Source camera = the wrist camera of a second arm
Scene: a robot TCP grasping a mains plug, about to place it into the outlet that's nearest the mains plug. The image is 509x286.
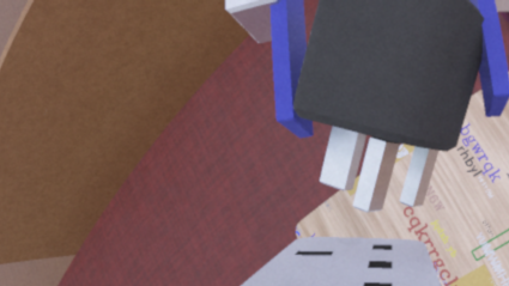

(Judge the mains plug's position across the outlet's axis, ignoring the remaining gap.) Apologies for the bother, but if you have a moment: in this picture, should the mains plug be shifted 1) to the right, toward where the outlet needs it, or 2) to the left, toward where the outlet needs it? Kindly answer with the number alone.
2

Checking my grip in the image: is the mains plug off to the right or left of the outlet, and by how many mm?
Right, 4 mm

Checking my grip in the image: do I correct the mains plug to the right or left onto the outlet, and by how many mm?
Left, 4 mm

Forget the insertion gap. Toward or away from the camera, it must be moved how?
Toward the camera

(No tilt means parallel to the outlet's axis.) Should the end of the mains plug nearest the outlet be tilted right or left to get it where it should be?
right

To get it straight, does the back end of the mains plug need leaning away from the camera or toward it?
Away from the camera

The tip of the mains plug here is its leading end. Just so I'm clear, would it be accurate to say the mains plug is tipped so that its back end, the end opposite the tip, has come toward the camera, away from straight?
Yes

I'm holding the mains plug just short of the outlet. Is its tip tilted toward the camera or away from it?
Away from the camera.
